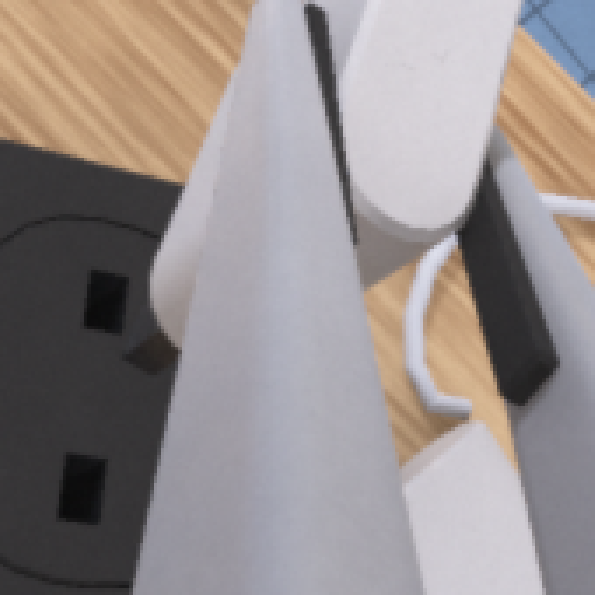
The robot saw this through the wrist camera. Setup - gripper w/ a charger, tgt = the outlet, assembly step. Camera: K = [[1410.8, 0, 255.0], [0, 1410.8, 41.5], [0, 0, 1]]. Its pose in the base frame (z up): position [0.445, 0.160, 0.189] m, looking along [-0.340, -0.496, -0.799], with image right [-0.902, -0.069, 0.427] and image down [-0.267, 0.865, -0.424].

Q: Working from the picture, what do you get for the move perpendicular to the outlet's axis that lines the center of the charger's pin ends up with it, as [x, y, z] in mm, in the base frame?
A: [2.2, 11.4, 0.0]
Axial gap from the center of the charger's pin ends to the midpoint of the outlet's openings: 17 mm
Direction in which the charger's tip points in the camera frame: [-0.48, 0.47, 0.74]

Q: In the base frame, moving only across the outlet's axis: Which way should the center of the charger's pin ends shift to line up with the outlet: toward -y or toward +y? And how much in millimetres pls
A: 11 mm +y

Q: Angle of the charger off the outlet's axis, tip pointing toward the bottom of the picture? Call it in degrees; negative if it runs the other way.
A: 3.9

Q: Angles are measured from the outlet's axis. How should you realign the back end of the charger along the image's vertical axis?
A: Tilt it down

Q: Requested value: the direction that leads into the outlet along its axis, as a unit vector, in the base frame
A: [0.00, 0.00, -1.00]

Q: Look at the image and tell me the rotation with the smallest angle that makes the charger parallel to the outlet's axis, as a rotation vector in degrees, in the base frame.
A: [-4, 3, 0]
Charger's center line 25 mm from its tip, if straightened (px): (278, 181)
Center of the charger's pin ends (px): (179, 259)
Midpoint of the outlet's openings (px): (95, 392)

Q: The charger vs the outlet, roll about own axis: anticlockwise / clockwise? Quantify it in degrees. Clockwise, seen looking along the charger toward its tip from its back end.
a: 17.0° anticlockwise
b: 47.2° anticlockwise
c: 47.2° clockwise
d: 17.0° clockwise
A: d

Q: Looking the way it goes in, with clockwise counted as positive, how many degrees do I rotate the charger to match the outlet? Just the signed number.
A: -17.0

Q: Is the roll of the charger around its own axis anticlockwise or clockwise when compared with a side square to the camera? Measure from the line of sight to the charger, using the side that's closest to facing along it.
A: Anticlockwise
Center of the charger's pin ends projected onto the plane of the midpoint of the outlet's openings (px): (123, 302)

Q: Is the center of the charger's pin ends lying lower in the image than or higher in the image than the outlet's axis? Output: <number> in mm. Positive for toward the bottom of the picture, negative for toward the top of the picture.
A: -11

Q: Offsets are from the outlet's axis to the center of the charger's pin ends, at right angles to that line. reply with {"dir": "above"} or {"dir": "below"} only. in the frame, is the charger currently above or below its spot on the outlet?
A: {"dir": "above"}

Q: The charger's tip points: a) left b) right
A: a

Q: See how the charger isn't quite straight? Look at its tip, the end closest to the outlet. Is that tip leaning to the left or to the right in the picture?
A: Left
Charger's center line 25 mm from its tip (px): (290, 167)
